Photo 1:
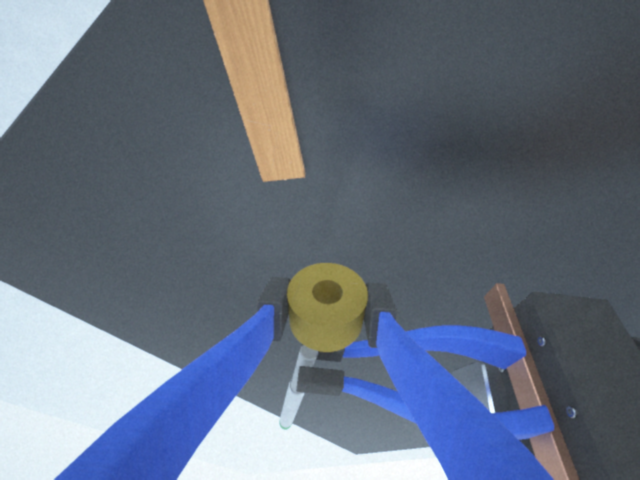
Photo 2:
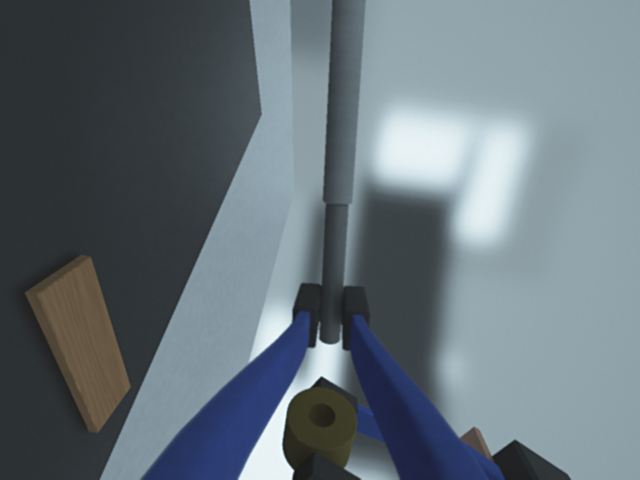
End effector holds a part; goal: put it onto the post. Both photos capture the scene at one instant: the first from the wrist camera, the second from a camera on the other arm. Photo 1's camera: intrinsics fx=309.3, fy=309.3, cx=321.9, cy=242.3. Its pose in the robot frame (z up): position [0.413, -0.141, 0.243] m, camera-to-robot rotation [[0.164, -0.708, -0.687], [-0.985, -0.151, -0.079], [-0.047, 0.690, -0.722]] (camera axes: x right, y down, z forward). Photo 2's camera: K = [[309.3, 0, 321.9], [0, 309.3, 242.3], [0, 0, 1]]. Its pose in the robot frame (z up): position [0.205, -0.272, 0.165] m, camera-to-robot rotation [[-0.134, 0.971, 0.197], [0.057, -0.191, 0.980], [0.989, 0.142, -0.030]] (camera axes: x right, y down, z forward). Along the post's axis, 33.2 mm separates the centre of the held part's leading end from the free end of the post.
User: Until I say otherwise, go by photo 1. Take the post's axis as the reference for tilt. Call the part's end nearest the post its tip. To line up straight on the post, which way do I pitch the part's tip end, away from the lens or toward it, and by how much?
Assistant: Away from the lens, 4°

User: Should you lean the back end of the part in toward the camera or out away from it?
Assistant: toward

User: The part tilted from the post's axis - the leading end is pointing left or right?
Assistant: right

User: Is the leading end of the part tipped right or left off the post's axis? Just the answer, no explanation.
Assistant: right

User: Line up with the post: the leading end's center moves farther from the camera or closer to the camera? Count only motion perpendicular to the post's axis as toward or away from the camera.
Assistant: closer

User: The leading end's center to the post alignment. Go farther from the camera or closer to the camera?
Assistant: closer
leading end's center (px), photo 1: [326, 318]
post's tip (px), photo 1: [309, 351]
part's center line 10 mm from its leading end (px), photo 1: [326, 303]
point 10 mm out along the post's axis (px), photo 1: [311, 342]
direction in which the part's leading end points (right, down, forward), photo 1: [-0.02, 0.74, 0.67]
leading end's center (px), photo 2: [322, 414]
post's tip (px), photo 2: [329, 340]
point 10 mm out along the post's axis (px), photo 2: [328, 362]
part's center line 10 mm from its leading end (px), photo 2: [318, 431]
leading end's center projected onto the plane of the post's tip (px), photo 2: [326, 343]
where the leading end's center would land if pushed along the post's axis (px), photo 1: [314, 349]
